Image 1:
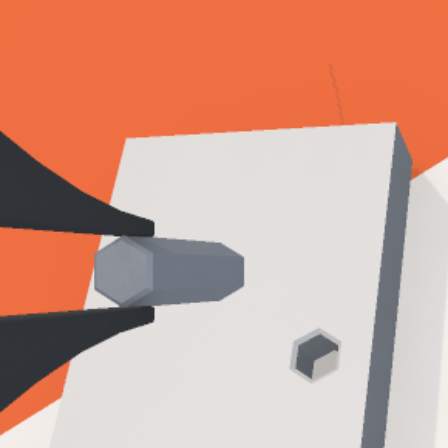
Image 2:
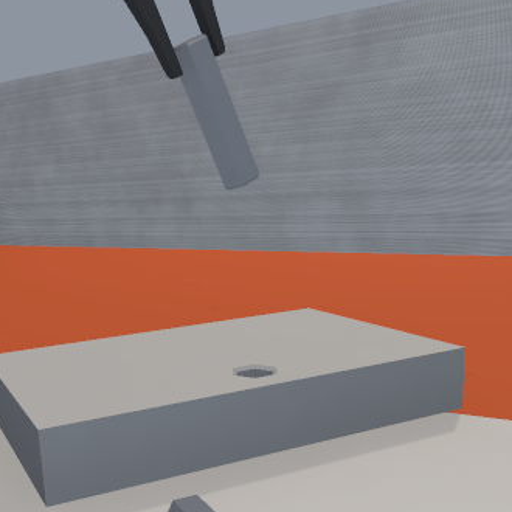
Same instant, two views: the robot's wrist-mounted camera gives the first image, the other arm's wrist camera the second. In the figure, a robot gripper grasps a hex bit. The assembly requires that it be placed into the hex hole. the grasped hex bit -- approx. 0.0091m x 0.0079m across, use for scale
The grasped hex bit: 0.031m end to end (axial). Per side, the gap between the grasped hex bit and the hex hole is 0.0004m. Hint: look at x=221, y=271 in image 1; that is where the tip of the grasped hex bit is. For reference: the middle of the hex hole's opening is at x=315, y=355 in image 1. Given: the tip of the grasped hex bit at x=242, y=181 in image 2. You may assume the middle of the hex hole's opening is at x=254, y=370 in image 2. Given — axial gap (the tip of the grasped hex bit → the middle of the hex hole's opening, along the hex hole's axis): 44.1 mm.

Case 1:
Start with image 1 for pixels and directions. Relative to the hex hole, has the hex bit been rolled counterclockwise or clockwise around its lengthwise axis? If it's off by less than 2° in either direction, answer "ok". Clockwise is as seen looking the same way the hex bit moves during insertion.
ok

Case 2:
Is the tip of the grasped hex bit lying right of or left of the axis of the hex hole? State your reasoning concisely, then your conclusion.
Tip at x=221, y=271, hex hole at x=315, y=355
Gap along the axis ≈ 44.1 mm
Pushed straight in, it lands at x=311, y=361
Its miss has a component of 3.9 px left
Scale that way ≈ 4.75 px/mm
Offset = 3.9 / 4.75 = 0.8 mm
Answer: Left

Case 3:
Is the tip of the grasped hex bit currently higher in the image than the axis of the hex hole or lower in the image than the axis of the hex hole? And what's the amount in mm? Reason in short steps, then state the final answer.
Tip at x=221, y=271, hex hole at x=315, y=355
Gap along the axis ≈ 44.1 mm
Pushed straight in, it lands at x=311, y=361
Its miss has a component of 5.8 px down in the image
Scale that way ≈ 4.72 px/mm
Offset = 5.8 / 4.72 = 1.2 mm
Answer: 1.2 mm lower

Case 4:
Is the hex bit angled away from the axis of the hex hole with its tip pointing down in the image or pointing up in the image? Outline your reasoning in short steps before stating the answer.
Tip at x=221, y=271
30 mm back along its center line: x=126, y=271
If it were straight, that would be at x=125, y=175
The difference has a component of 87.6 px down in the image
At about 7.07 px/mm, that's 87.6 / 7.07 = 12.4 mm
Its top leans asin(12.4 / 30) = 24° that way, so its tip points up in the image
Answer: Up

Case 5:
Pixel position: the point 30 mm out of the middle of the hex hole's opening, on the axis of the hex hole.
x=260, y=298

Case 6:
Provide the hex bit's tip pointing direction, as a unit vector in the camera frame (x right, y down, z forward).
[0.22, 0.00, 0.98]

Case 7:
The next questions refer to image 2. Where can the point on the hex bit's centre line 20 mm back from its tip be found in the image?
x=208, y=95

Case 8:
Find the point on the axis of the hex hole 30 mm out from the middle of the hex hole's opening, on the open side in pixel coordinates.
x=251, y=244

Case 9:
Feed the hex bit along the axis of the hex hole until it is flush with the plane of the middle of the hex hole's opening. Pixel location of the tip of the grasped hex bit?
x=248, y=371
